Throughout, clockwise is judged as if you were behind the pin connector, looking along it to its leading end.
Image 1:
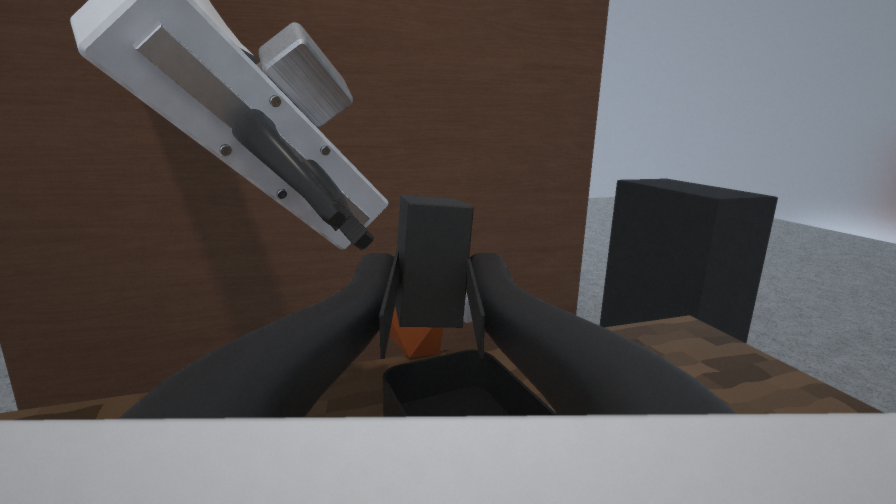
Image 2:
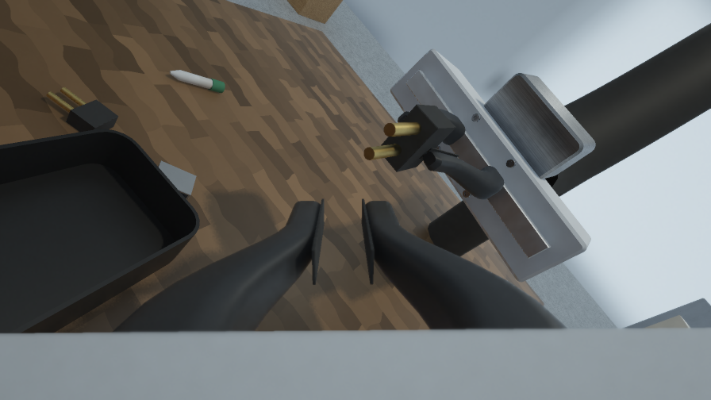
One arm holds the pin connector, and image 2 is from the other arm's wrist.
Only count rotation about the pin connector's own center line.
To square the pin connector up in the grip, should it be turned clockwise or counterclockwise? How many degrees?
Counterclockwise, 5°
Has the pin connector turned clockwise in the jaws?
Yes
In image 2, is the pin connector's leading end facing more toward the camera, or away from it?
Toward
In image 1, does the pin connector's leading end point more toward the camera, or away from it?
Away
